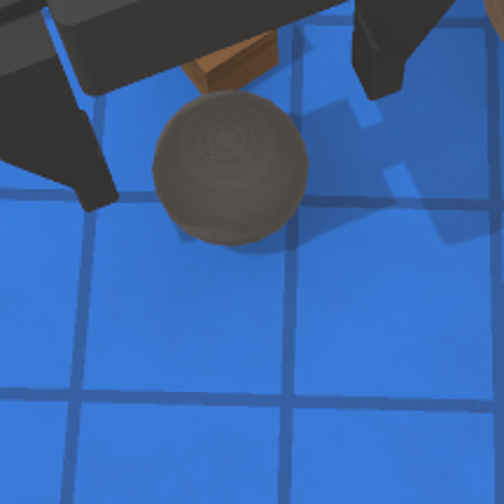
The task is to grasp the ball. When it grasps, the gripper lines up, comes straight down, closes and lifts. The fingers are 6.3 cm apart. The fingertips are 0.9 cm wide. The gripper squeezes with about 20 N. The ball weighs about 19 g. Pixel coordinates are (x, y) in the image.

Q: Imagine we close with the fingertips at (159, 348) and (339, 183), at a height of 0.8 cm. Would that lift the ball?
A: No
